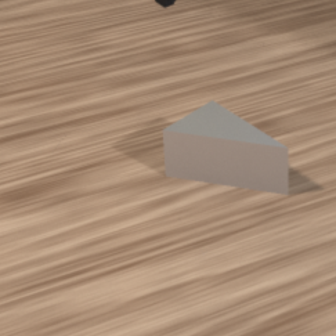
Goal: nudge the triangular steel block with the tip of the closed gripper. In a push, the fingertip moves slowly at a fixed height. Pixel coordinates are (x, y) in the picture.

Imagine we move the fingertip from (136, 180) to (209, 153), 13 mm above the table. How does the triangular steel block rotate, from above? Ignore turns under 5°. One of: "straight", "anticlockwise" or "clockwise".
clockwise
